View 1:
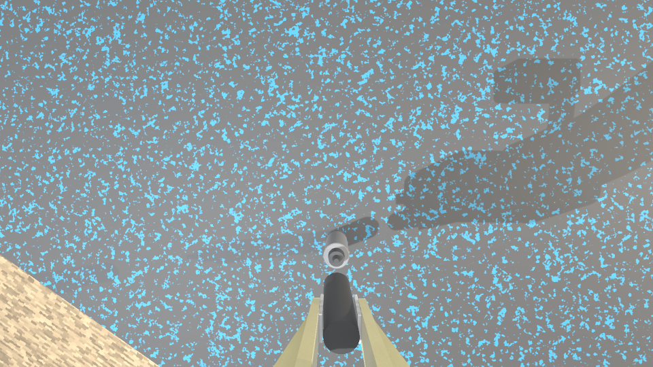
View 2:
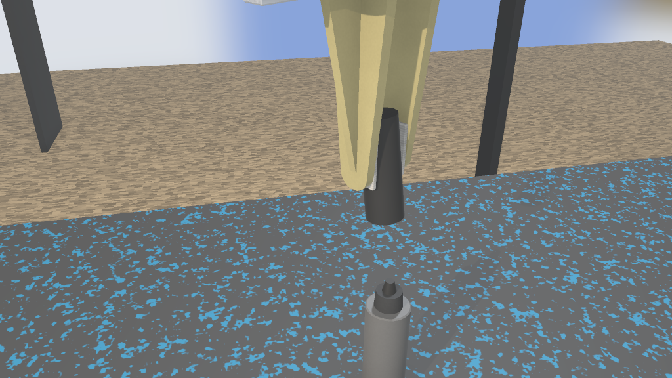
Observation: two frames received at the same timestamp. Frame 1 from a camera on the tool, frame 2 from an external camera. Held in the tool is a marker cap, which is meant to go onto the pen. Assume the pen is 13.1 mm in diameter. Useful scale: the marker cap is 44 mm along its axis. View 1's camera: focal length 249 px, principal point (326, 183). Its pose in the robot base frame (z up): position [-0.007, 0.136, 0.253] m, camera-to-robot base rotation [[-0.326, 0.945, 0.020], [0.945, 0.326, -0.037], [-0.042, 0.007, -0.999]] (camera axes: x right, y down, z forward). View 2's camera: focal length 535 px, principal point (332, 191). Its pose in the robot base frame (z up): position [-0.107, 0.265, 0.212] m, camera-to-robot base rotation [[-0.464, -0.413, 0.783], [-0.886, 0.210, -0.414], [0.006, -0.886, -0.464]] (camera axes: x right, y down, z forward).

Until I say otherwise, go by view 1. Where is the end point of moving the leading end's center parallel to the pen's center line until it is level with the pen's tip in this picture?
(336, 267)
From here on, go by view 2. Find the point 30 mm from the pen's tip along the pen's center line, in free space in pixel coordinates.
(394, 221)
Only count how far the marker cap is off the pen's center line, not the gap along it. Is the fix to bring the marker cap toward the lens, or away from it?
Toward the lens, 2.5 mm.
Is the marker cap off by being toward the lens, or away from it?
Away from the lens, 2.5 mm.
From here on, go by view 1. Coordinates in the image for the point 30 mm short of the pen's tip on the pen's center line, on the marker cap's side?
(336, 276)
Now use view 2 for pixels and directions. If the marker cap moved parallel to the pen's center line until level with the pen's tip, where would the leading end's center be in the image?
(381, 276)
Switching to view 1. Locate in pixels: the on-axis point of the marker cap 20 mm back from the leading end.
(338, 304)
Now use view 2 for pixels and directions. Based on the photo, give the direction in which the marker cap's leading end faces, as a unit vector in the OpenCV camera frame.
[0.11, 0.90, 0.42]
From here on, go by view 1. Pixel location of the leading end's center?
(336, 284)
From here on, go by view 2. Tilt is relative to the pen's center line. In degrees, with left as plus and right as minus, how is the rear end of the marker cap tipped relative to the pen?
+7°
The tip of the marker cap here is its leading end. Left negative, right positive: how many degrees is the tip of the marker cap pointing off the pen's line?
7°
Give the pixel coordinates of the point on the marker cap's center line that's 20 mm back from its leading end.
(381, 172)
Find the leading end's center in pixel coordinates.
(385, 216)
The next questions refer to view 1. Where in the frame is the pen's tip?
(336, 261)
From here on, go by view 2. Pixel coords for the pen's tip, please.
(390, 280)
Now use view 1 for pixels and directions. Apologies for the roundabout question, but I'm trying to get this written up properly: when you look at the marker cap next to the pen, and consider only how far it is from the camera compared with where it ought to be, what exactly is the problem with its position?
It's too far from the camera
